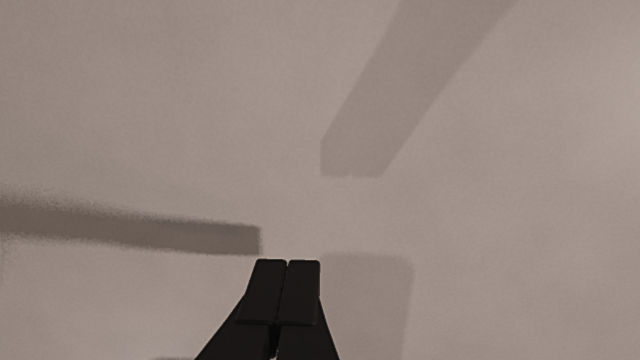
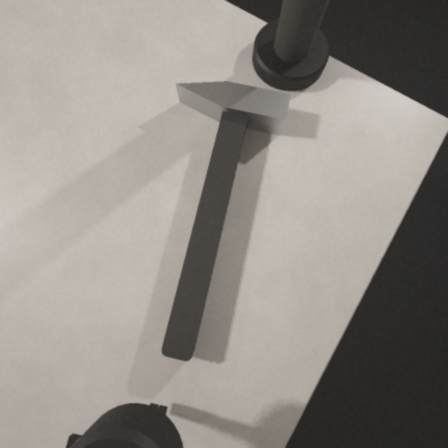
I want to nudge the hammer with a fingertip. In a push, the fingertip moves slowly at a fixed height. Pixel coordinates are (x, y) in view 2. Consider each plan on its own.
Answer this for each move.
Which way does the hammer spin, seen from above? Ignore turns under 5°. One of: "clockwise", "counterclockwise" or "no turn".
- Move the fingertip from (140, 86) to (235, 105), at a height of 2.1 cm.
clockwise
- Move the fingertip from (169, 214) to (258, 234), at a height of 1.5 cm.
counterclockwise
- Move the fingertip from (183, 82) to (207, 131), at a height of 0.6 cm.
counterclockwise
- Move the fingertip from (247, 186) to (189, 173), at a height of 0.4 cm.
clockwise
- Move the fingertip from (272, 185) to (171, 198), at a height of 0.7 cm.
clockwise
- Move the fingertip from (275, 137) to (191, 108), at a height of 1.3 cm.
clockwise
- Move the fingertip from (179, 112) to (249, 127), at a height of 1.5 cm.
counterclockwise
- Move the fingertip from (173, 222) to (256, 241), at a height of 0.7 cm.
counterclockwise
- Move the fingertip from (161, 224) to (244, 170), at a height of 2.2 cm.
counterclockwise
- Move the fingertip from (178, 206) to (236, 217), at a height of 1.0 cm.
counterclockwise
